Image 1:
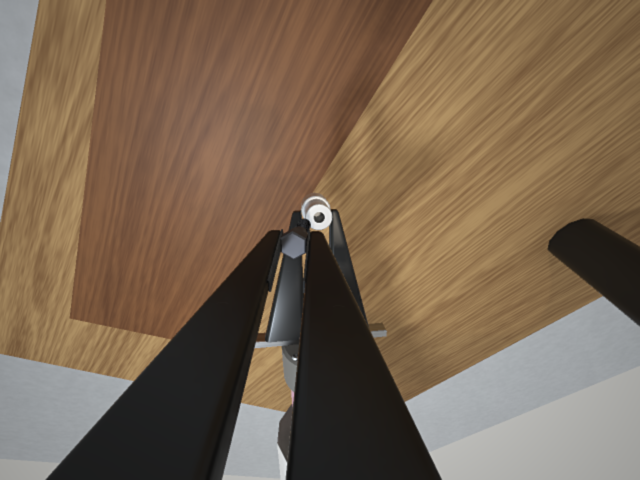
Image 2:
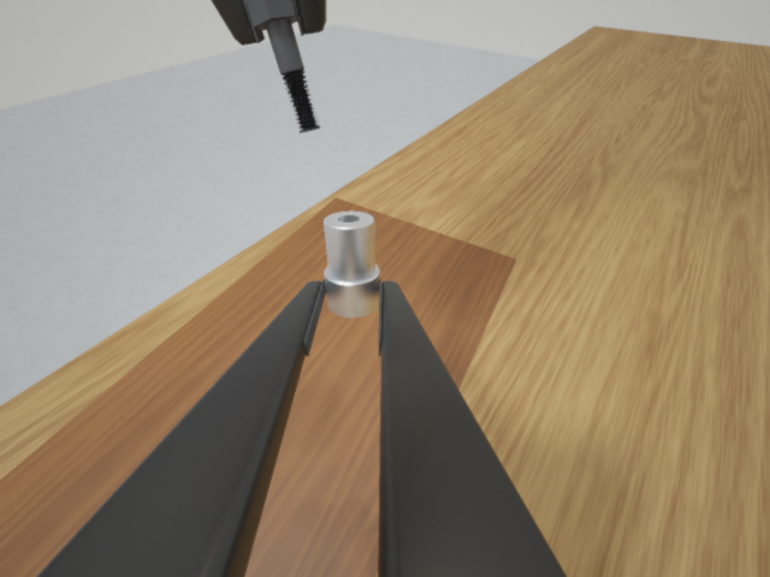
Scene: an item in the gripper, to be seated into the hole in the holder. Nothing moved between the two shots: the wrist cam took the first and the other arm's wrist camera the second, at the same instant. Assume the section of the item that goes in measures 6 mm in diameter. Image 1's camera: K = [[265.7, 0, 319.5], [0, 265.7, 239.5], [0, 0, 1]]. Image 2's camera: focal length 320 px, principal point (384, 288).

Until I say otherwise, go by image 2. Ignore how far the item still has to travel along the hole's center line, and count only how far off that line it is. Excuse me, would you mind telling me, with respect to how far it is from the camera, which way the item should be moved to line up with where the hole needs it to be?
Nearer the camera

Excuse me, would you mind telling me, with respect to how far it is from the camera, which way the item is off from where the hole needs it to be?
Too far from the camera

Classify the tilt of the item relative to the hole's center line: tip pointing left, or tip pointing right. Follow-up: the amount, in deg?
Right, 11.5°

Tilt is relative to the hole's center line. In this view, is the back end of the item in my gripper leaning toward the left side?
Yes
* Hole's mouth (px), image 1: (319, 217)
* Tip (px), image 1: (304, 224)
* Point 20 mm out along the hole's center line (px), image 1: (323, 228)
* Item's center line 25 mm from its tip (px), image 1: (294, 243)
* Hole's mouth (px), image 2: (349, 218)
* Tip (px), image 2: (310, 130)
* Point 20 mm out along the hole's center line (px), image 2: (344, 141)
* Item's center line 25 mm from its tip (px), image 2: (272, 4)
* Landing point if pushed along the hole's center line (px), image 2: (319, 215)
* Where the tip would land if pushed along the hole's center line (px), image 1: (302, 212)

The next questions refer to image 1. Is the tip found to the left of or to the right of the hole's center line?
Left

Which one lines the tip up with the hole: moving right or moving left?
Right

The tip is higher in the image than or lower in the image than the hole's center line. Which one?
Higher

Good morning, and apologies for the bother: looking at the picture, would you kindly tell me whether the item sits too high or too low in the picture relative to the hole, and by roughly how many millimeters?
Too high, by 2.8 mm
